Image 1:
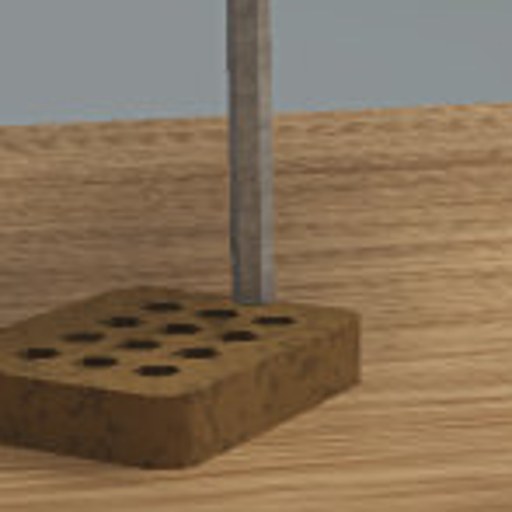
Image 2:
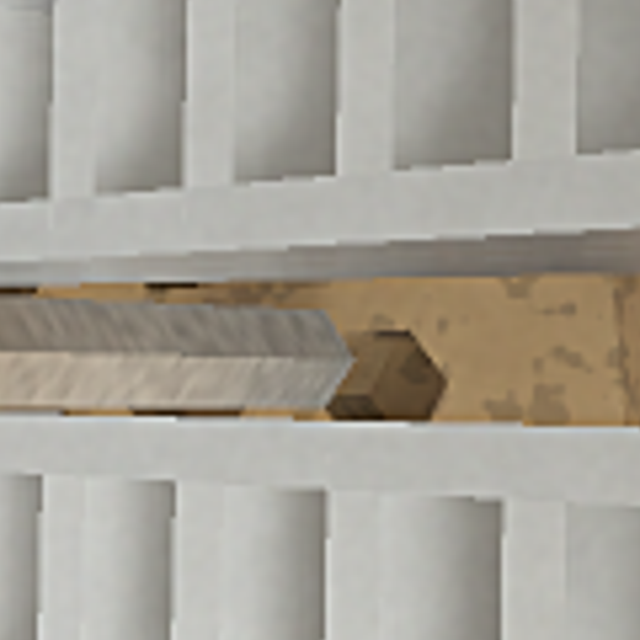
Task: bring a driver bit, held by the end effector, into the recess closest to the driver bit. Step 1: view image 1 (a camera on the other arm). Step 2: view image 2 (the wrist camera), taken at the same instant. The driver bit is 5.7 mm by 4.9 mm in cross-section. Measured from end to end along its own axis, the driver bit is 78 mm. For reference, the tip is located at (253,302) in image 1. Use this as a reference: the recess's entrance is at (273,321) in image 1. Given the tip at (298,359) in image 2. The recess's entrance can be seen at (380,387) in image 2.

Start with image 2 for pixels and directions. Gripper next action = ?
Twist the driver bit 5° counterclockwise, as seen from its back end. Shift the driver bit 1.2 mm down in the image and 2.8 mm towards the camera. Then slide it straight in.
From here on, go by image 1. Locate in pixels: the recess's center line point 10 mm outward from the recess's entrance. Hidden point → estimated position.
(272,246)
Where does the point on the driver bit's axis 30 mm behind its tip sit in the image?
(249,75)
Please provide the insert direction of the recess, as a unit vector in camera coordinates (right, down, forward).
[0.03, 0.99, 0.14]
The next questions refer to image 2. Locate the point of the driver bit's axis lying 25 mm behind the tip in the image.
(49,353)
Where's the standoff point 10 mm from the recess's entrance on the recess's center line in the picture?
(294,382)
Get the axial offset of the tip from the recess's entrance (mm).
2.9 mm
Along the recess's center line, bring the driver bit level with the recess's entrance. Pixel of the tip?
(323,361)
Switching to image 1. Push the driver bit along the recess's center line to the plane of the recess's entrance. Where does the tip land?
(253,324)
